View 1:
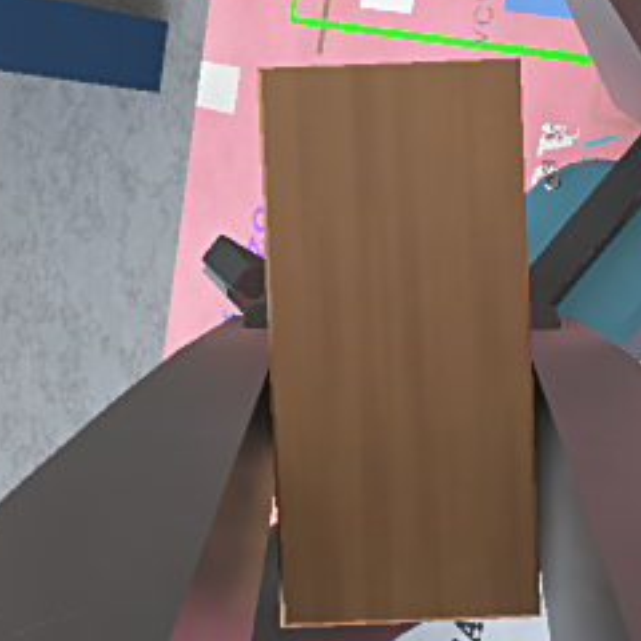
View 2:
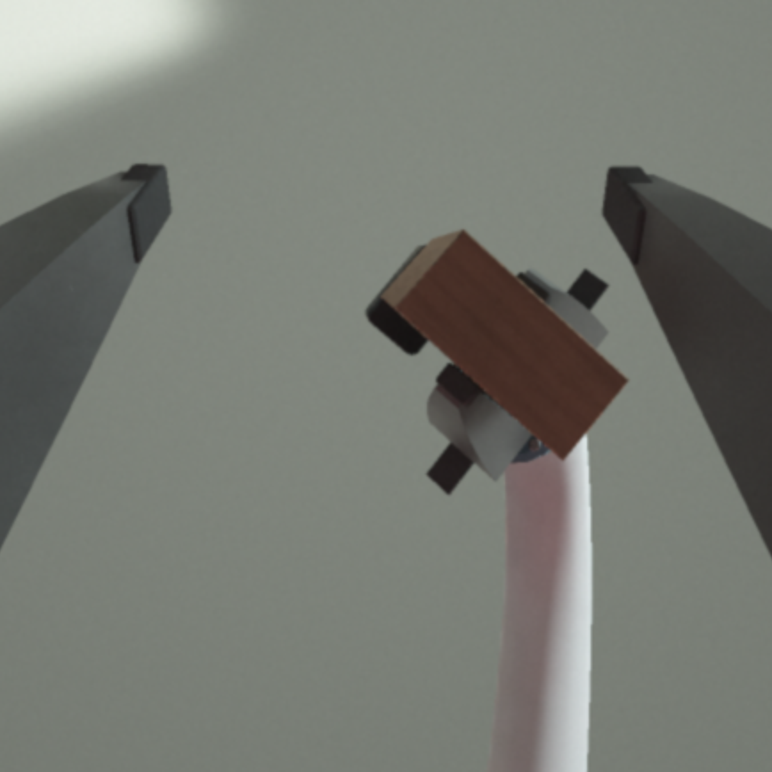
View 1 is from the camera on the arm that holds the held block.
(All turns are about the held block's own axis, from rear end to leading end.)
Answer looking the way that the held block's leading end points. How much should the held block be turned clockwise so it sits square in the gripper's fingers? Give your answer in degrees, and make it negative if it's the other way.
3

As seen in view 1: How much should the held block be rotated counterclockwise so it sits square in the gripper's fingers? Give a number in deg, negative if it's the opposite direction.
-3

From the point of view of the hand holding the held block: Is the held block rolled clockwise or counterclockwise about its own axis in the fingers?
counterclockwise
